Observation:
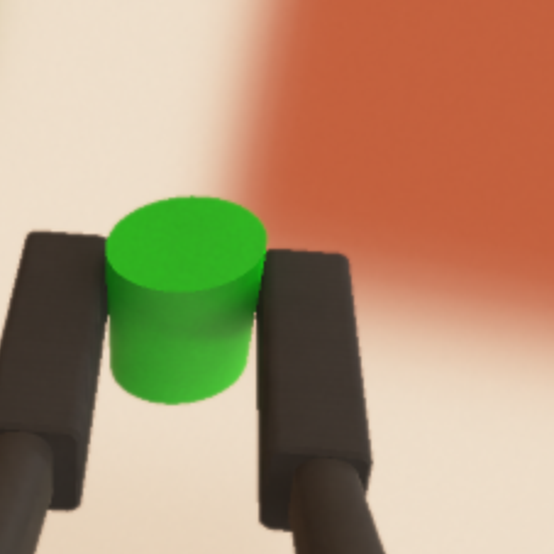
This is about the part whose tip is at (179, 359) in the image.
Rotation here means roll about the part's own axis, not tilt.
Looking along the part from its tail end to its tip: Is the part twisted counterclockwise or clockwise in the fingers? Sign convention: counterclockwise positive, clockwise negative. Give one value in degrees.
+12
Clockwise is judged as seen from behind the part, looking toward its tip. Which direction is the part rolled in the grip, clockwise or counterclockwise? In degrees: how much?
counterclockwise, 12°
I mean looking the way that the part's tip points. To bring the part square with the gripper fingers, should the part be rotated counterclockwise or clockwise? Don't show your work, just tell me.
clockwise
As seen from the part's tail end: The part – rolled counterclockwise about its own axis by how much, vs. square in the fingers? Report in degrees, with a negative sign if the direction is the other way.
+12
